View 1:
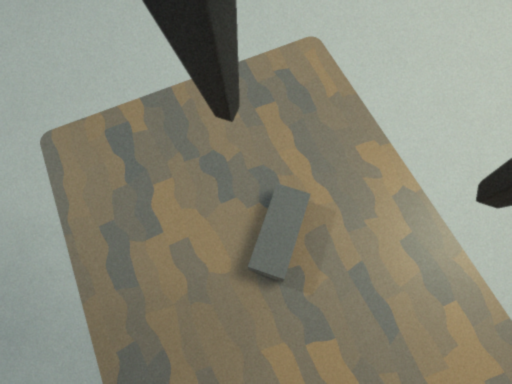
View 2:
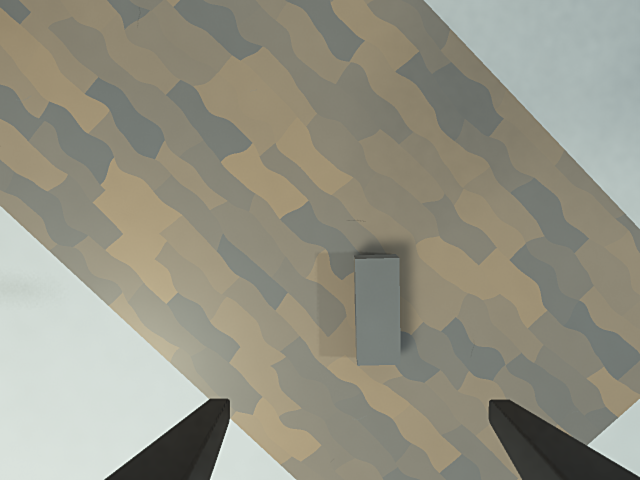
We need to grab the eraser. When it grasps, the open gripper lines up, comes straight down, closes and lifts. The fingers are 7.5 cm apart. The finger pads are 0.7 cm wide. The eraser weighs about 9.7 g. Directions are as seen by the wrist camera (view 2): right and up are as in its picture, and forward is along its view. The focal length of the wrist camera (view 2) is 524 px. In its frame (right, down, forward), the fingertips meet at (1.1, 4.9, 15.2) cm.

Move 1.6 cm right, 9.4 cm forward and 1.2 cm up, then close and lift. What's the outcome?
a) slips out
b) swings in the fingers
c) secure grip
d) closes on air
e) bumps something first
d

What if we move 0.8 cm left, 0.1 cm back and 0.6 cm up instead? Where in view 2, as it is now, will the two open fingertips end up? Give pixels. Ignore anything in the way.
(199, 388) and (460, 389)

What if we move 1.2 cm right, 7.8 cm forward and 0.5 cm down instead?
(287, 362) and (458, 362)
